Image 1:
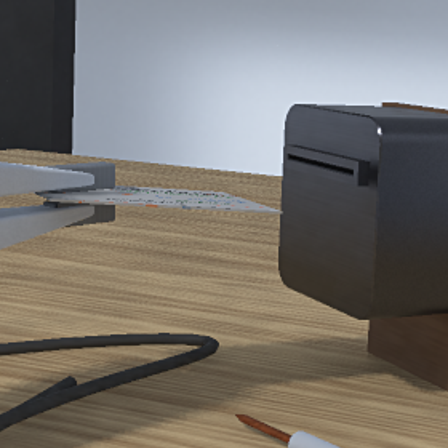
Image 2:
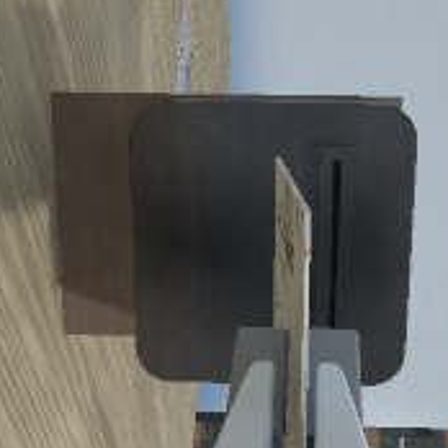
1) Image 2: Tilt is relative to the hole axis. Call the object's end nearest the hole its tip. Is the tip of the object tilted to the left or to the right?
The tip is tilted to the left.

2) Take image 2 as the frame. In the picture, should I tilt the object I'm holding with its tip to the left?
No

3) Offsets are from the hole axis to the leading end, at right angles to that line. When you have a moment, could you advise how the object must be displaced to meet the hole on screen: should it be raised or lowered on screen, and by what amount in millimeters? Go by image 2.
Lowered, 3.8 mm

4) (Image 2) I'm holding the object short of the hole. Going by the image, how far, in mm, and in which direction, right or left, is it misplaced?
15.2 mm, left
